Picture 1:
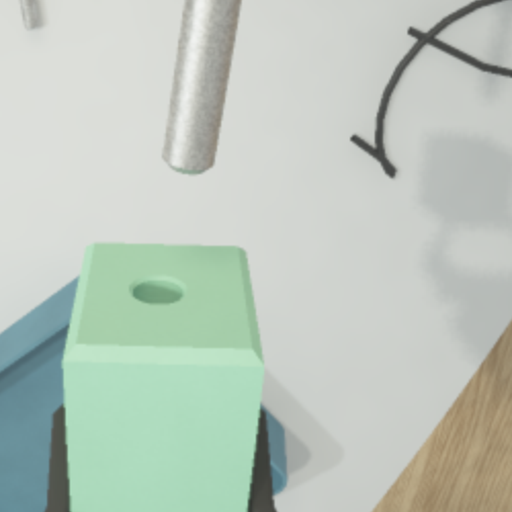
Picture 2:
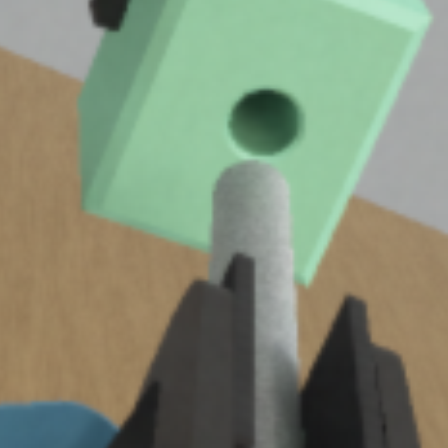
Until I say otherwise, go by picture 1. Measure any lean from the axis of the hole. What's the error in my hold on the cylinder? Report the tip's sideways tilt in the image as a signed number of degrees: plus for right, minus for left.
-6°
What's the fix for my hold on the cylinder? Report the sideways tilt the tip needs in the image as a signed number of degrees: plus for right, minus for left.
6°
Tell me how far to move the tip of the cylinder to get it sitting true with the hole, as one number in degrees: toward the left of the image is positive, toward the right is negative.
-6°
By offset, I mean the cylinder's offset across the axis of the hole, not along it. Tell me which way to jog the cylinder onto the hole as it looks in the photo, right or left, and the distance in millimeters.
Left, 3 millimeters
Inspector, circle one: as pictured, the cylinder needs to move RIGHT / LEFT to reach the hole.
Left
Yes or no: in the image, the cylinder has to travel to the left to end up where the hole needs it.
Yes
